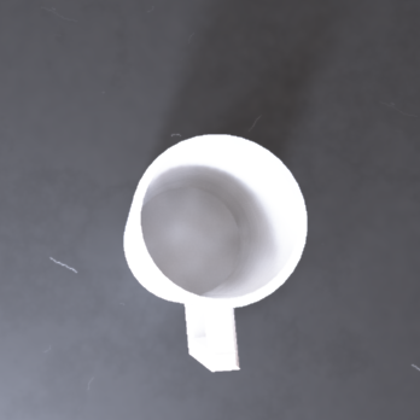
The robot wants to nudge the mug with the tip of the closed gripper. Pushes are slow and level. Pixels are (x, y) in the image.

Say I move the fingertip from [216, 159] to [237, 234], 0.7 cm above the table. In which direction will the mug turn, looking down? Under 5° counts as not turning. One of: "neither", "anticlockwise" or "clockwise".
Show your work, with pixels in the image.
In the image, it goes mostly down.
The center of mass is at [197, 245]. Projected to the push's height, it's at [186, 250].
The push's line passes right of the center of mass.
Pushing down, right of the center of mass, turns it clockwise.
Answer: clockwise
